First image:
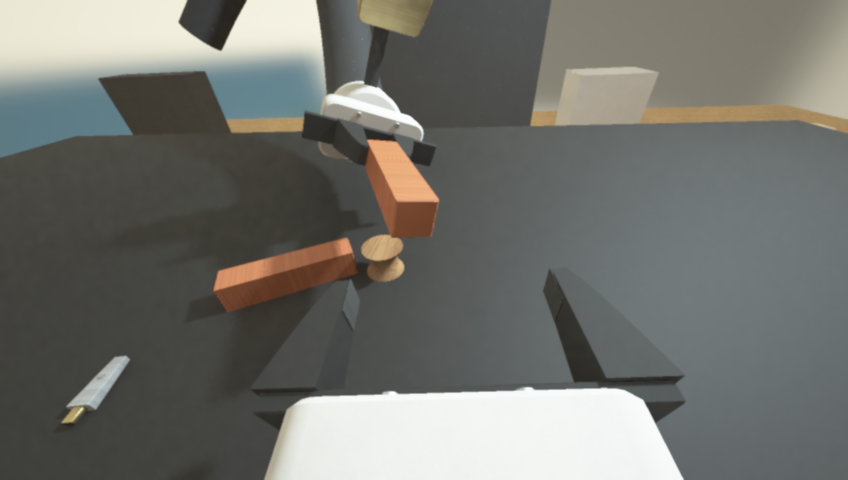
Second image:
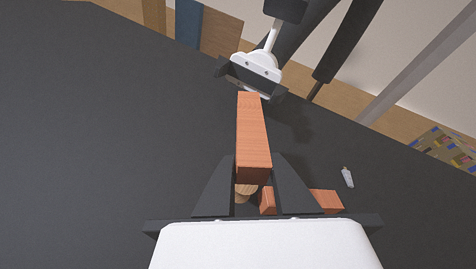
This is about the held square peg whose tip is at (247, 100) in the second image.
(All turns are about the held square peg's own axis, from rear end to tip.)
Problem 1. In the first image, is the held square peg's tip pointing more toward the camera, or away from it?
toward
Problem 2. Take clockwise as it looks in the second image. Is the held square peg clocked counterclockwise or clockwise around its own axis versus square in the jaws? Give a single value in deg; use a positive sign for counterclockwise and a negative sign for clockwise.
-9
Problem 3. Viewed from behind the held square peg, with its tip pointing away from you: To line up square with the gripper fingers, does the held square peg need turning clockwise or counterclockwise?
counterclockwise
